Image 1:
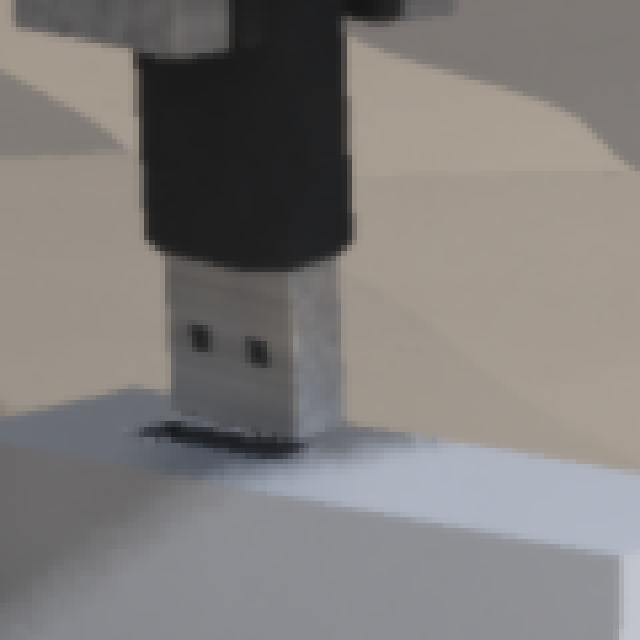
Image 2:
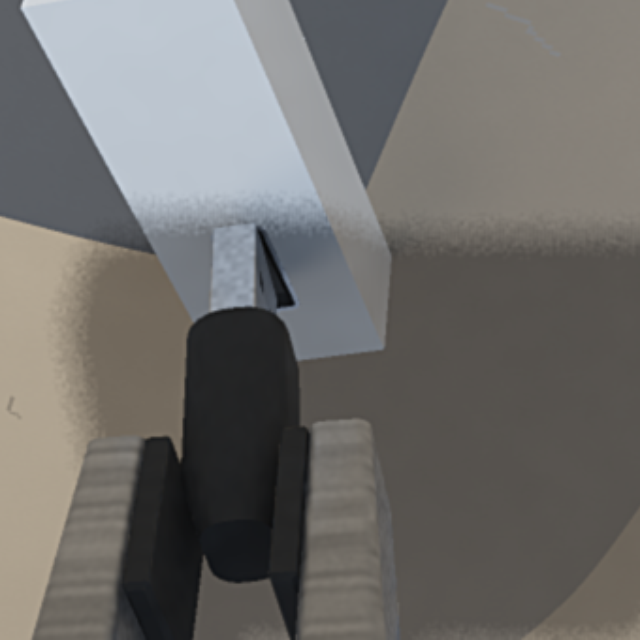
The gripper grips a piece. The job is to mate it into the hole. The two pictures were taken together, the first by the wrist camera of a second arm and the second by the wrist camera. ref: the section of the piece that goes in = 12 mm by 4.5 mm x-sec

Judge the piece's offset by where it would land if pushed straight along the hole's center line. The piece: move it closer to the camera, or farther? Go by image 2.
Farther

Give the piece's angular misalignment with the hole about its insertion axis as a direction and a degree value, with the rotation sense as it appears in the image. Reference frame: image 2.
clockwise 7 deg

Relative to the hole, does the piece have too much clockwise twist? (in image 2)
Yes.

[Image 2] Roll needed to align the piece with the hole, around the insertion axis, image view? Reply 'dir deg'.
ccw 7

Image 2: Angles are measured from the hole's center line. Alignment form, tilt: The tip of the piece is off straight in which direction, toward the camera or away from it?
The tip is off straight by 4° away from the camera.

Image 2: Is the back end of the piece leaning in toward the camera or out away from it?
toward

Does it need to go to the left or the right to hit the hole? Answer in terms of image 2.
right

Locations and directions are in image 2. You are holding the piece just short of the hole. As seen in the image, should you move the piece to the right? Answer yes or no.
Yes

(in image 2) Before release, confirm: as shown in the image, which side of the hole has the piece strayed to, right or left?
Left

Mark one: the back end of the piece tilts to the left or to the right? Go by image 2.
right

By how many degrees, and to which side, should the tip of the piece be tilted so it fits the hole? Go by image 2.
6° to the right
